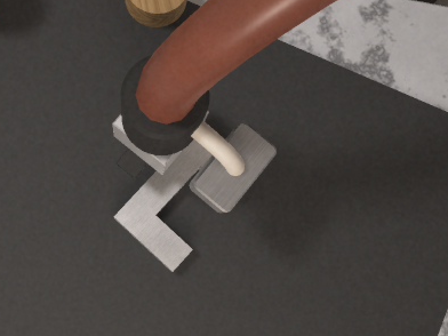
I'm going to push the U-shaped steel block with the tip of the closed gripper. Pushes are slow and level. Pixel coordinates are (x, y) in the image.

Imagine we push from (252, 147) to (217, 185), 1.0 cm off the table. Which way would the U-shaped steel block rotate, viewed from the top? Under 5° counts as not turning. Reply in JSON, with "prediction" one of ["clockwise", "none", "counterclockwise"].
{"prediction": "clockwise"}
